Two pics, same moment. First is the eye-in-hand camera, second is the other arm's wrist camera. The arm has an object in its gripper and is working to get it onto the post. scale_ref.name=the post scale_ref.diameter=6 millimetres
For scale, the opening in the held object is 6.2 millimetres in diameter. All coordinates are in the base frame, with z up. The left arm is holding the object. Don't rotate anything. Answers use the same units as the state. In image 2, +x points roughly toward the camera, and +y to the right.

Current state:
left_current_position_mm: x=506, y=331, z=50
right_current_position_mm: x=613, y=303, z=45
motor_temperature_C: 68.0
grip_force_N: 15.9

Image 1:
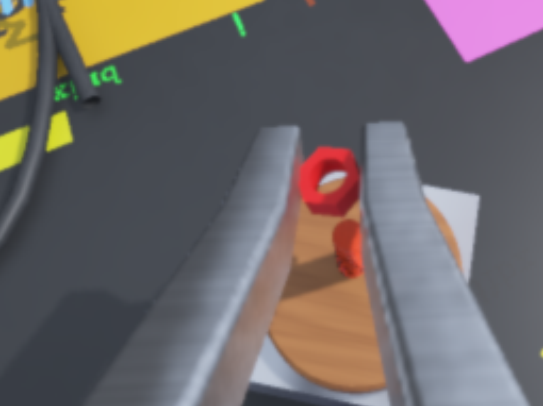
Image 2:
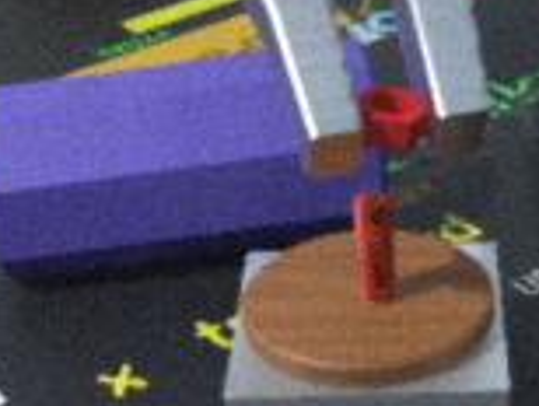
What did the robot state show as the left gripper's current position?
x=506, y=331, z=50

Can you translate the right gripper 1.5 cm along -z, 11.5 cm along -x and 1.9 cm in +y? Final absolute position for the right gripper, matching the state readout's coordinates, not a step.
x=498, y=322, z=30
